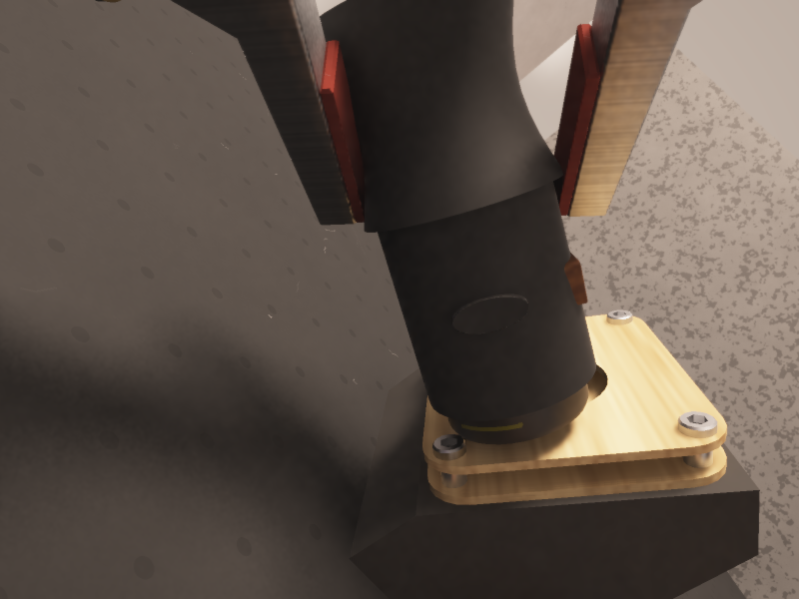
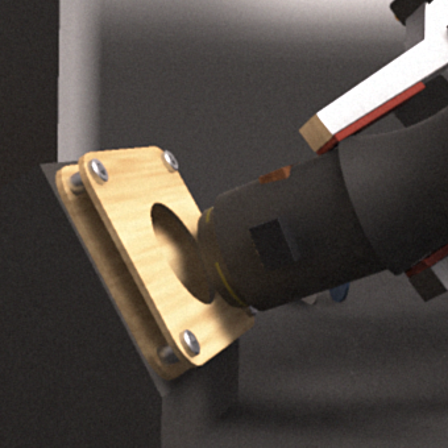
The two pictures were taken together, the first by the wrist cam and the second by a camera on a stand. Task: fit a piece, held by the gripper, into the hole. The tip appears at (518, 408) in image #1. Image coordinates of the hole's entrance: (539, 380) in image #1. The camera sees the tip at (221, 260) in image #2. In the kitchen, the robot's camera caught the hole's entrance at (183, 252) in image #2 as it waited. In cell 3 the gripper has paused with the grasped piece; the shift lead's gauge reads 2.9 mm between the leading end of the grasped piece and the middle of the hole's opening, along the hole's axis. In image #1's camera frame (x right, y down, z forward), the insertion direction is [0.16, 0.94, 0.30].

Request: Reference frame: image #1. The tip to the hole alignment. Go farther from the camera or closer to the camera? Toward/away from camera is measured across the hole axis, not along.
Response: Farther

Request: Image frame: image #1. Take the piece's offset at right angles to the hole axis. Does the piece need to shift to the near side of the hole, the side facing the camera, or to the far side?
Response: far
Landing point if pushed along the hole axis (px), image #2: (212, 265)

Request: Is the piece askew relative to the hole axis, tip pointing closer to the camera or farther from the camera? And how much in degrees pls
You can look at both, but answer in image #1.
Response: Closer, 3°

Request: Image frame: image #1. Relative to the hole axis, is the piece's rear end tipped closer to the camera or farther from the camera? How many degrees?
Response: Farther, 3°
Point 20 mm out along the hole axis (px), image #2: (249, 215)
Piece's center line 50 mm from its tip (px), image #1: (451, 162)
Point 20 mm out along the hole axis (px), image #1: (530, 297)
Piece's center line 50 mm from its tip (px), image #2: (398, 195)
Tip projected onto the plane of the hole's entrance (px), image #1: (519, 421)
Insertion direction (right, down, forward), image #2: [-0.80, 0.50, 0.34]

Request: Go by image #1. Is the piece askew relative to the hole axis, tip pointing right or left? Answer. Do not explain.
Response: Right

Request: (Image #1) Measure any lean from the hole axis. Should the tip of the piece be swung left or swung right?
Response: It should be swung left.
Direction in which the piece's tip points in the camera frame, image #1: [0.29, 0.93, 0.22]
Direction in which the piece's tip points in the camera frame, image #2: [-0.83, 0.37, 0.42]
